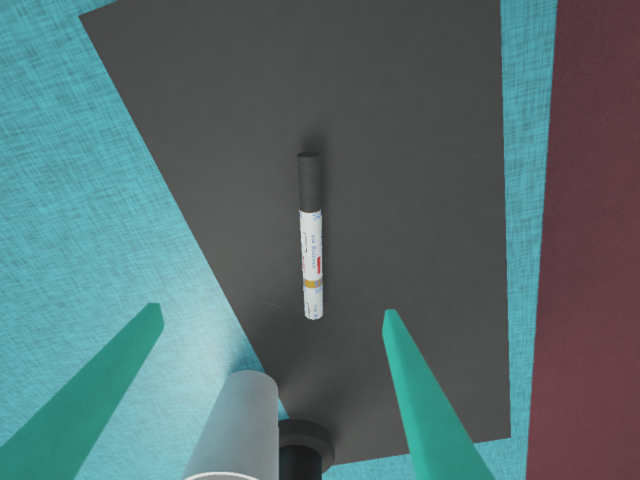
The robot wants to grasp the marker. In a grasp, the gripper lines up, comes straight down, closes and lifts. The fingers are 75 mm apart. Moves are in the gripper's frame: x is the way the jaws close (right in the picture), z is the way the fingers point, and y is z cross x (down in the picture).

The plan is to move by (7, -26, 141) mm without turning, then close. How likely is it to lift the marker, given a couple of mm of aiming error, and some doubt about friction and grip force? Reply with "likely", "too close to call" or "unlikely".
too close to call

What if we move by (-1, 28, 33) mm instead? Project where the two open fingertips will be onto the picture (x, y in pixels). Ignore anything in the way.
(201, 312) and (361, 317)

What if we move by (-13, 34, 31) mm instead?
(176, 325) and (336, 329)
